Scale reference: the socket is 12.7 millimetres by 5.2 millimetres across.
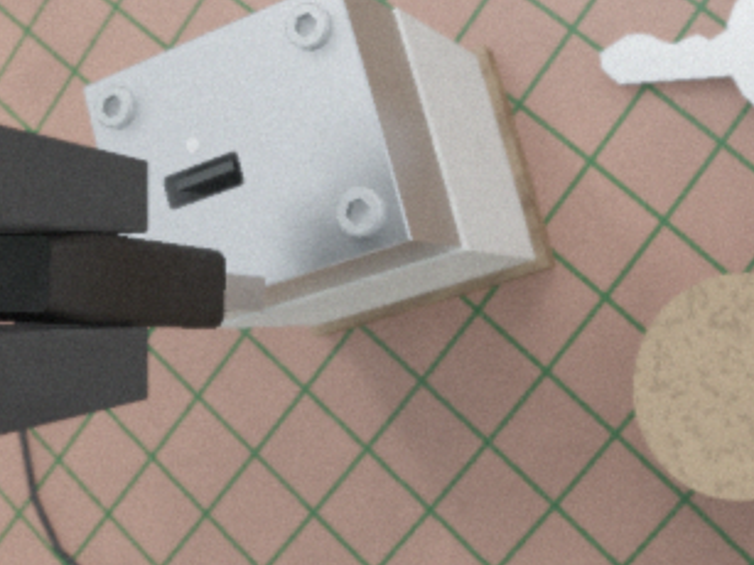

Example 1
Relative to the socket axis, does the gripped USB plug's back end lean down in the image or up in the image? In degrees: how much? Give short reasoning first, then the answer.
Tip at (224, 293)
30 mm back along its center line: (86, 281)
If it were straight, that would be at (94, 291)
The difference has a component of 8.8 px up in the image
At about 9.18 px/mm, that's 8.8 / 9.18 = 1.0 mm
Its back end leans asin(1.0 / 30) = 2° that way, so its tip points down in the image
Answer: up, 2°

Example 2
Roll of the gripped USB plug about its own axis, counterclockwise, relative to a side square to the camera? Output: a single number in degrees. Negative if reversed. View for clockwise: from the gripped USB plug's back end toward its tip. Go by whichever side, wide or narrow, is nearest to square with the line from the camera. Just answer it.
4

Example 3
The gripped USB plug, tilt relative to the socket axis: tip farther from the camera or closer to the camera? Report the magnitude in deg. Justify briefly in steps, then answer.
Tip at (224, 293)
30 mm back along its center line: (86, 281)
If it were straight, that would be at (94, 291)
The difference has a component of 8.7 px farther from the camera
At about 7.61 px/mm, that's 8.7 / 7.61 = 1.1 mm
Its back end leans asin(1.1 / 30) = 2° that way, so its tip points closer to the camera
Answer: closer, 2°

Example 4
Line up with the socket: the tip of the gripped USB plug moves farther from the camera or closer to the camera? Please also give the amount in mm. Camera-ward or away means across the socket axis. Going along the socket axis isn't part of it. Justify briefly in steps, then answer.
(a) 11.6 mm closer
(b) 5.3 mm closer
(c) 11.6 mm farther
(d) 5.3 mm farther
Tip at (224, 293), socket at (203, 180)
Gap along the axis ≈ 12.0 mm
Pushed straight in, it lands at (265, 294)
Its miss has a component of 73.3 px closer to the camera
Scale that way ≈ 6.34 px/mm
Offset = 73.3 / 6.34 = 11.6 mm
Answer: c

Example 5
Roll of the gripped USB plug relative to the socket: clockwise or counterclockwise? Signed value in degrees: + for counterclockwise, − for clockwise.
-16

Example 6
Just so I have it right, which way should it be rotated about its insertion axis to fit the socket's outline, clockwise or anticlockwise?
Anticlockwise
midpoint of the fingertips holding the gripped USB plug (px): (70, 280)
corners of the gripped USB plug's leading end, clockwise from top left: (185, 276), (265, 275), (265, 311), (184, 310)
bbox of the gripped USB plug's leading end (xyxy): [184, 275, 265, 311]
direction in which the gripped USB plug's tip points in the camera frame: [0.61, 0.05, 0.79]
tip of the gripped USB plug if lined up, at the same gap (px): (159, 173)
